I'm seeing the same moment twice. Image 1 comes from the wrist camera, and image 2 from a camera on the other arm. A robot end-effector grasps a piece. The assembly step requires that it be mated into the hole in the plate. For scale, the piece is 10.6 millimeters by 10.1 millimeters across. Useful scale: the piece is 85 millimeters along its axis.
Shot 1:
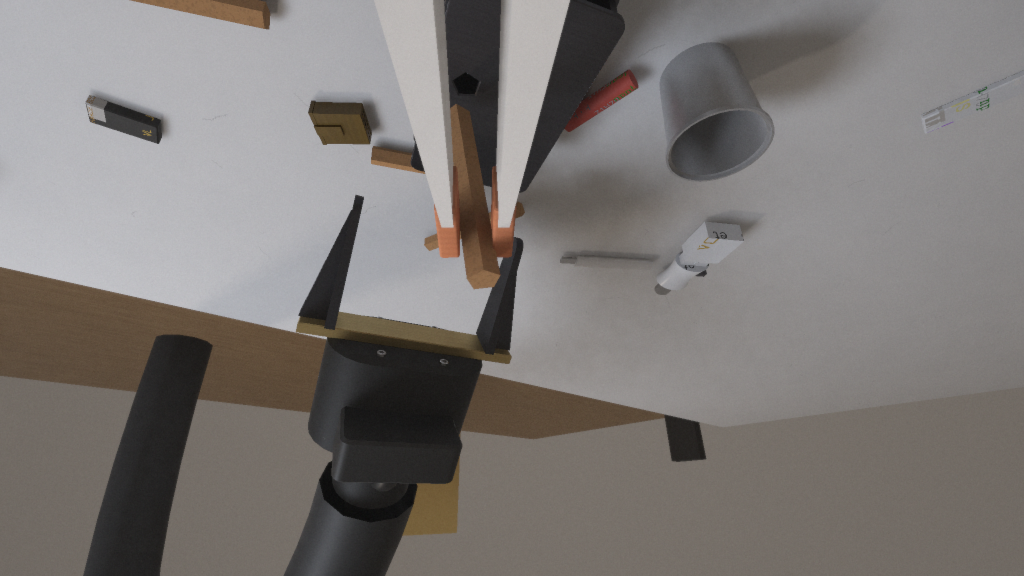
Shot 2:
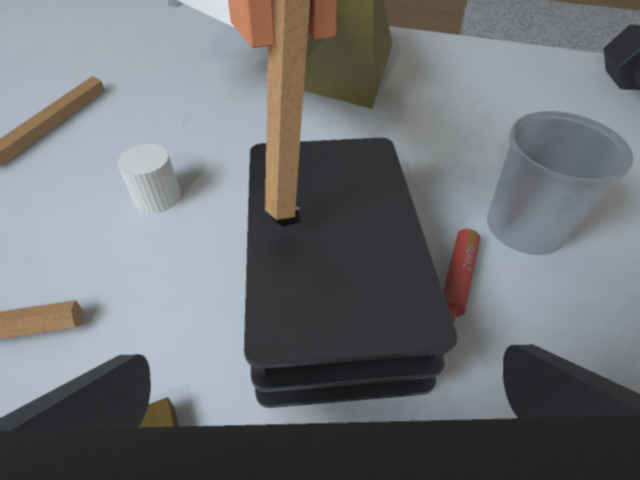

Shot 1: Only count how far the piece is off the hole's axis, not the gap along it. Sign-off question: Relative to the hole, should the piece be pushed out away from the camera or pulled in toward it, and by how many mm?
In toward the camera, 7.0 mm

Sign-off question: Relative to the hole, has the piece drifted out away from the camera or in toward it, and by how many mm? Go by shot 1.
Out away from the camera, 7.0 mm

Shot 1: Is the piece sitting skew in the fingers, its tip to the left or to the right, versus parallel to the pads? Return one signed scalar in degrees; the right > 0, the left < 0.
-6

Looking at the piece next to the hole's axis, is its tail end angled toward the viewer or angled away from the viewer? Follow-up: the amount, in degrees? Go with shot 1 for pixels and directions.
Toward, 8°

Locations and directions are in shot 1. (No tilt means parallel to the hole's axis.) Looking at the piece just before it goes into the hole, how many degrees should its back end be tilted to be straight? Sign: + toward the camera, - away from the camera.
-8°

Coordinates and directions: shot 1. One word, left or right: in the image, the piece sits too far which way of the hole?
left

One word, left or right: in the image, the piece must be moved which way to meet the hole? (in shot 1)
right

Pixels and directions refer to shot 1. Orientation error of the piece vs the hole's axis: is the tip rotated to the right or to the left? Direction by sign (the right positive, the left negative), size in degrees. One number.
-8

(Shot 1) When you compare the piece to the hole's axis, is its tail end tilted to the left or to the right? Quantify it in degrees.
Right, 8°
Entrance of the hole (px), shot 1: (466, 85)
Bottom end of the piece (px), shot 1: (457, 115)
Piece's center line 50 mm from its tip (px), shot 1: (470, 201)
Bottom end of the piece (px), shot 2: (281, 210)
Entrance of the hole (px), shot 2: (286, 215)
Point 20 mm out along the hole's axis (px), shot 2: (283, 174)
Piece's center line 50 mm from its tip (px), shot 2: (288, 60)
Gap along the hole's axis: 10.2 mm
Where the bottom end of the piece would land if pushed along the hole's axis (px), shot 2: (283, 230)
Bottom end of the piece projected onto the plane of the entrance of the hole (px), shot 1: (458, 98)
